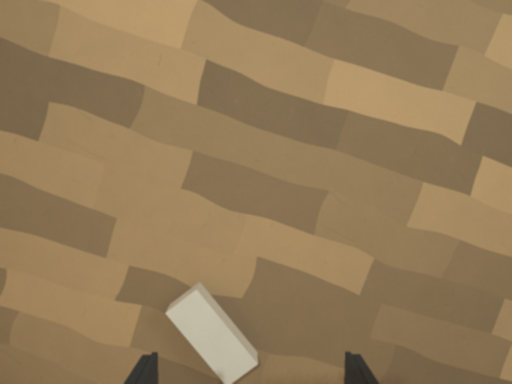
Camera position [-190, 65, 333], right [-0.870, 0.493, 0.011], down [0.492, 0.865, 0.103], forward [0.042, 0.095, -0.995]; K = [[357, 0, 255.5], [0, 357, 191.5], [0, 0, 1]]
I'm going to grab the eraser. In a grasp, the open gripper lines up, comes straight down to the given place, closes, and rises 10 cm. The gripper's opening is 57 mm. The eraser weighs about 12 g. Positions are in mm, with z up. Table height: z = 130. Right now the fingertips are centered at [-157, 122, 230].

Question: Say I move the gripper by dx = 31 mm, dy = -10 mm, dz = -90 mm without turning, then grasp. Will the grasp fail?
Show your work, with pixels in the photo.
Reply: Open fingertips: [143, 284] and [245, 284]
Their height above the table: 10 mm
Way in: clear.
The fingers overlap it by 2 mm from their tips.
They only catch its edge, so the first finger pushes it aside.
Answer: Yes
